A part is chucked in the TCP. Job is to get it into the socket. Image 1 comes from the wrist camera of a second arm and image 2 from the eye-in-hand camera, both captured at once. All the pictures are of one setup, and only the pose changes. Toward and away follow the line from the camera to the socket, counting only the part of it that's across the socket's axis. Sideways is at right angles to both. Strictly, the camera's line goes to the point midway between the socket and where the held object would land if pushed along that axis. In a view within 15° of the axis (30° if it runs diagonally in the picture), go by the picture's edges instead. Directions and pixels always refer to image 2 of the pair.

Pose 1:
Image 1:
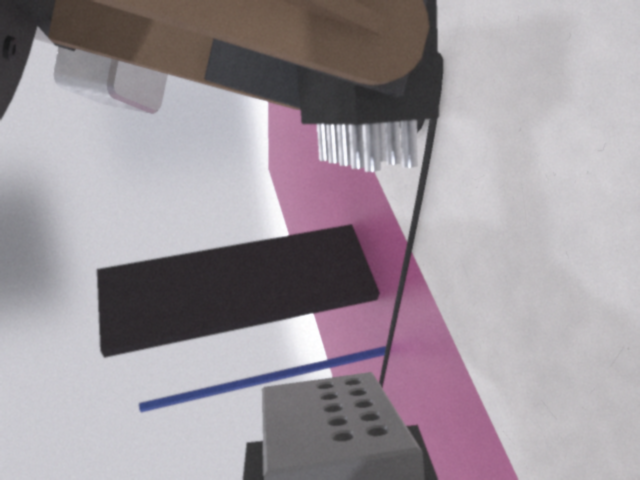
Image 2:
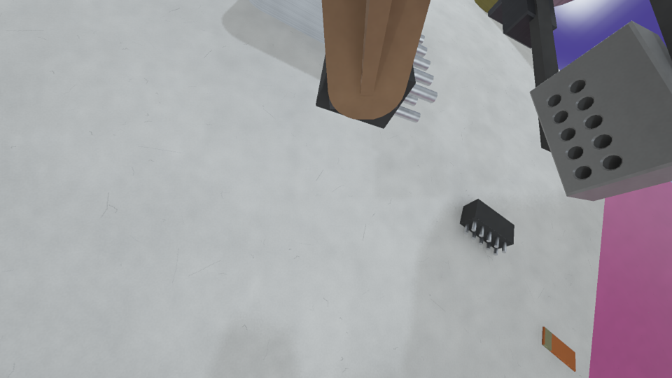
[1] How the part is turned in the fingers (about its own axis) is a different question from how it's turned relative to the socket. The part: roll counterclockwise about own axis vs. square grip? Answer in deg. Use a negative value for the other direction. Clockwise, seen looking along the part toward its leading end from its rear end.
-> 0.0
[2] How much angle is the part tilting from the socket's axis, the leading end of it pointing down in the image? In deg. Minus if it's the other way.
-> 4.2
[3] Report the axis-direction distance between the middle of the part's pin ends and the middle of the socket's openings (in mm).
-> 61 mm

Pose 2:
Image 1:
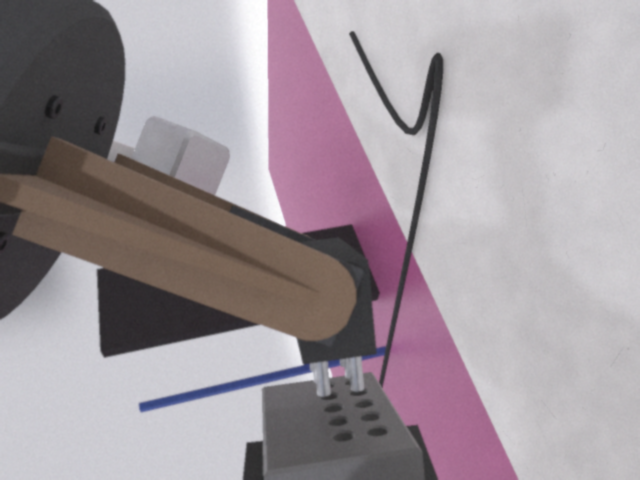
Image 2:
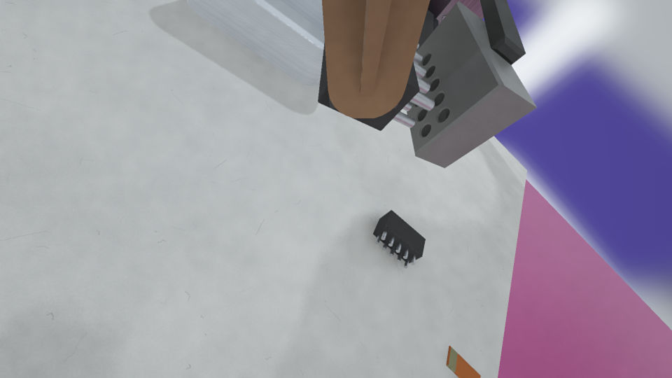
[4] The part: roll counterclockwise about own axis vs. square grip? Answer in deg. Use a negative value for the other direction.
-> 0.0
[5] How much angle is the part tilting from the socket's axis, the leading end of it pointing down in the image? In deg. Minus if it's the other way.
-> 0.9
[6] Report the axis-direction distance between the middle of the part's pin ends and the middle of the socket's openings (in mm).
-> 9 mm

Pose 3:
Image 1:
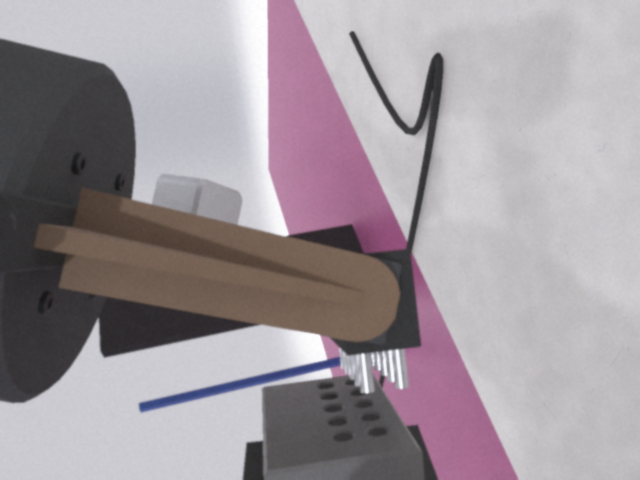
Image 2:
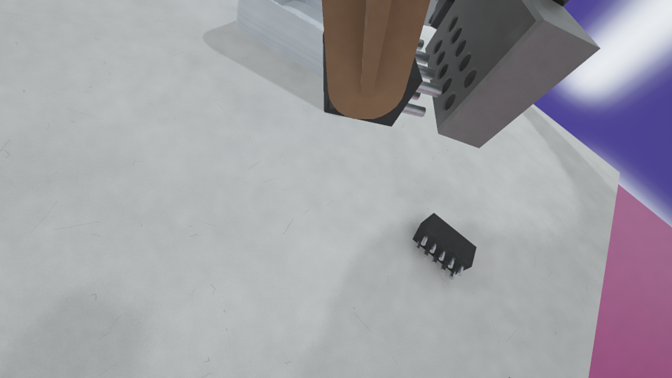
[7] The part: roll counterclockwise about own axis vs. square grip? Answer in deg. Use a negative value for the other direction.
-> 0.0
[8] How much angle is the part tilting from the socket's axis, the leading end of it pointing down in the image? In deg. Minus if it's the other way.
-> -4.2
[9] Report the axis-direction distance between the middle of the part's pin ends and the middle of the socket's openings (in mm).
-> 7 mm

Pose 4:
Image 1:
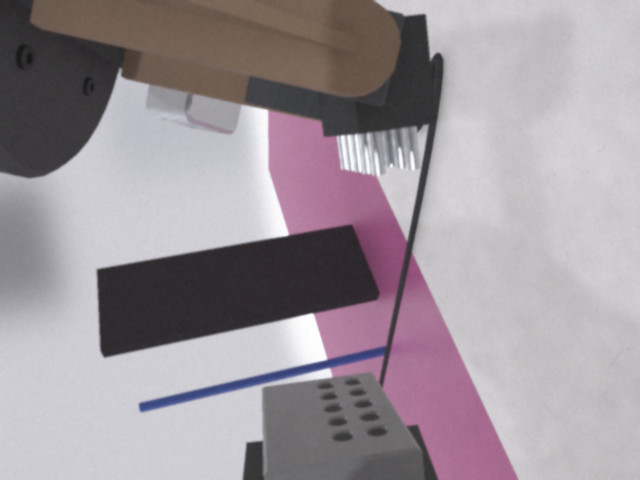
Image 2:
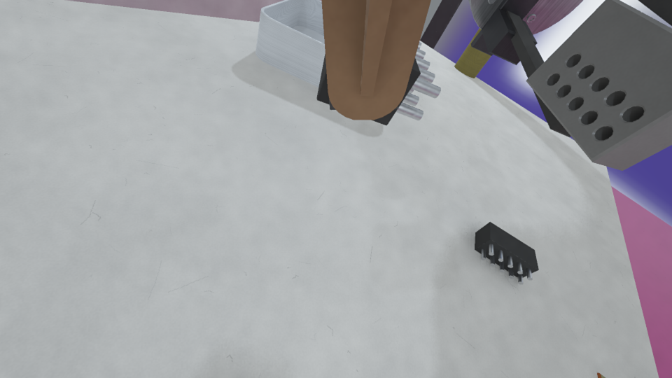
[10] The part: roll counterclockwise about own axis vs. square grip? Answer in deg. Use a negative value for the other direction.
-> 7.1
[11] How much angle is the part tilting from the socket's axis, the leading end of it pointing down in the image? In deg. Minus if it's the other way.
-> 4.3
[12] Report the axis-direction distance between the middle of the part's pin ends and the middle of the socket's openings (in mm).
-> 60 mm

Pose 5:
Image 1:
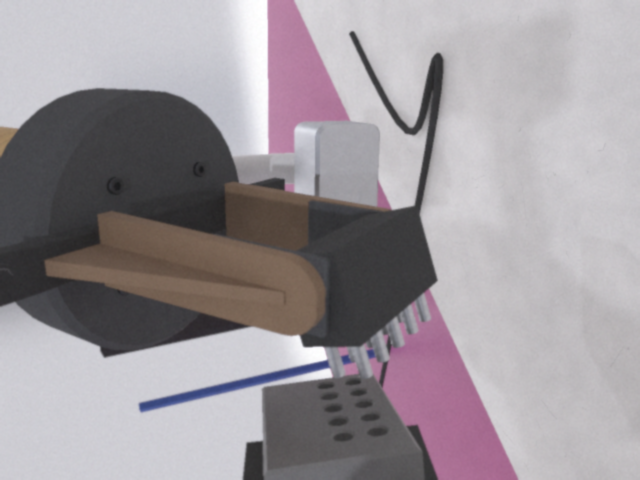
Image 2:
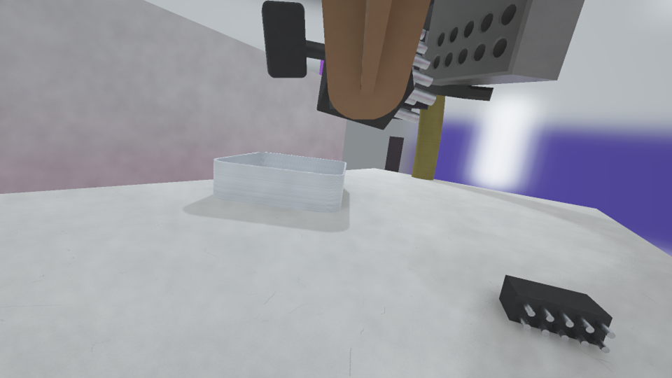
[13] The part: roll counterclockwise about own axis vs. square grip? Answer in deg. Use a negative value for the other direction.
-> -4.7
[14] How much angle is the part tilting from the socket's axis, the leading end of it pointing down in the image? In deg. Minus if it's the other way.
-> 10.9
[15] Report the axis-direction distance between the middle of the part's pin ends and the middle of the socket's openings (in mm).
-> 14 mm

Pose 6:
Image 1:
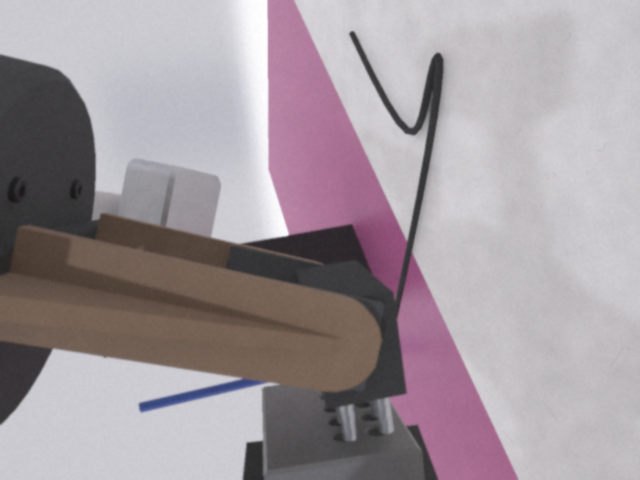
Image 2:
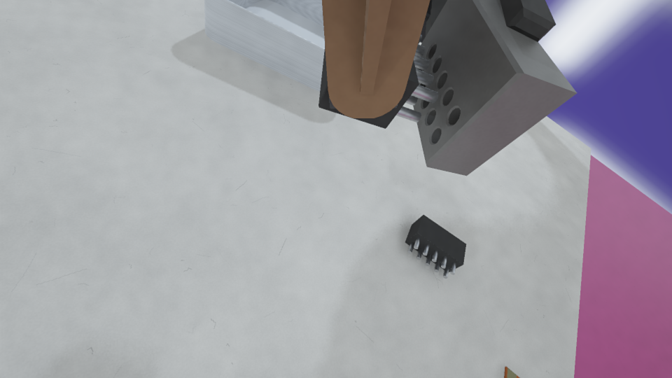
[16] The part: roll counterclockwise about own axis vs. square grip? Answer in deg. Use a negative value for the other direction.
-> 0.0
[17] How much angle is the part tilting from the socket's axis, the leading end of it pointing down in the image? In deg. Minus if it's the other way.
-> 3.1
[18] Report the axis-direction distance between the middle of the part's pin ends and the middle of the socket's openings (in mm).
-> 3 mm
